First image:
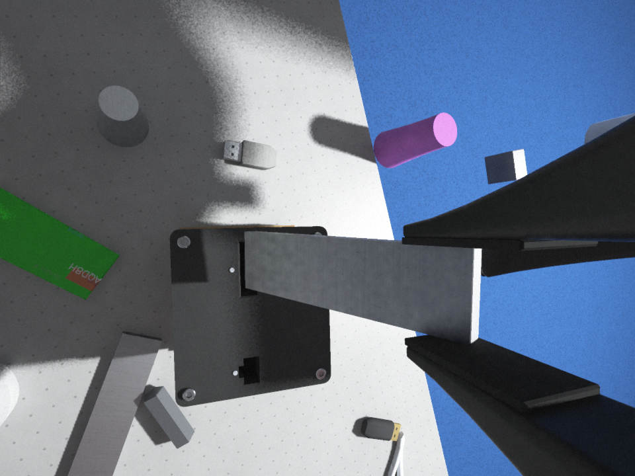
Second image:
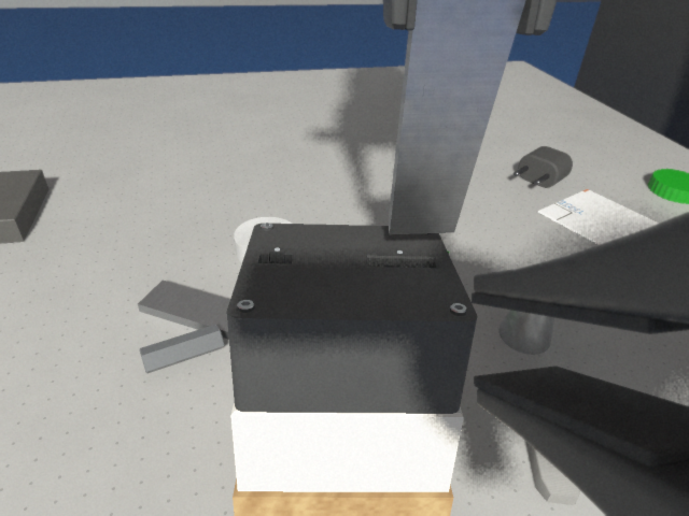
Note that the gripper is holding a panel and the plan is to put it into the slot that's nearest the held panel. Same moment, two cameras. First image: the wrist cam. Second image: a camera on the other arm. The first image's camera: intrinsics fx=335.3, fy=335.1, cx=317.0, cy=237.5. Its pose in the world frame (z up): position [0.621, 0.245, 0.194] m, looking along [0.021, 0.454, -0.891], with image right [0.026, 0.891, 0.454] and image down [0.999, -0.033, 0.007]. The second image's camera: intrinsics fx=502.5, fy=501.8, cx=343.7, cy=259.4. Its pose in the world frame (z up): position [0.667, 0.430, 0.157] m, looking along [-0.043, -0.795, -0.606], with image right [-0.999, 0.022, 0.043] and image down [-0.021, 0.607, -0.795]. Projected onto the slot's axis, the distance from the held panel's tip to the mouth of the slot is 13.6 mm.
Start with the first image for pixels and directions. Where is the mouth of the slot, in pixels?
[248, 269]

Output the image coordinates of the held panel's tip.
[250, 259]

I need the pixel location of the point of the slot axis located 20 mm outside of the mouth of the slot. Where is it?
[253, 274]

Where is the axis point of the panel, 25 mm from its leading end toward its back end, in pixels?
[292, 265]

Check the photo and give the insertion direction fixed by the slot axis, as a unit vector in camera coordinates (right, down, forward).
[-0.30, -0.01, 0.95]

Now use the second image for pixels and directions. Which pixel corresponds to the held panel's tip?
[420, 227]

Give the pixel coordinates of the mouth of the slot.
[402, 261]

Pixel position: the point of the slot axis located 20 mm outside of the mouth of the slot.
[407, 210]

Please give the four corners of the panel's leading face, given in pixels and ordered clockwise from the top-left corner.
[388, 221], [452, 219], [454, 233], [389, 234]

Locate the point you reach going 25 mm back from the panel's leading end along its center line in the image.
[430, 180]

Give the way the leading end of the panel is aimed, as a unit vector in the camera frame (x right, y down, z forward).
[0.01, 0.53, 0.85]

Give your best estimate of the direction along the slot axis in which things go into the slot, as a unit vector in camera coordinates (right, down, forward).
[-0.04, 0.89, 0.46]

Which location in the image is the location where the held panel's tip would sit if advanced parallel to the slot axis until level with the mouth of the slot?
[416, 261]

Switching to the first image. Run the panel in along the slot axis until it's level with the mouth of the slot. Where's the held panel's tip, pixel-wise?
[247, 257]

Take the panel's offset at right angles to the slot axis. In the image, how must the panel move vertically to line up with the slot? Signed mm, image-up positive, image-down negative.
-5.4 mm

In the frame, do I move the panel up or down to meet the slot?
down

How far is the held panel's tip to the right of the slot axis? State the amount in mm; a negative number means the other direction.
-0.6

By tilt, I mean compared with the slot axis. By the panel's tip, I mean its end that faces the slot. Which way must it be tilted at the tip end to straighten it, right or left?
right

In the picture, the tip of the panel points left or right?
left

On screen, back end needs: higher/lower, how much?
Higher, 2.5°
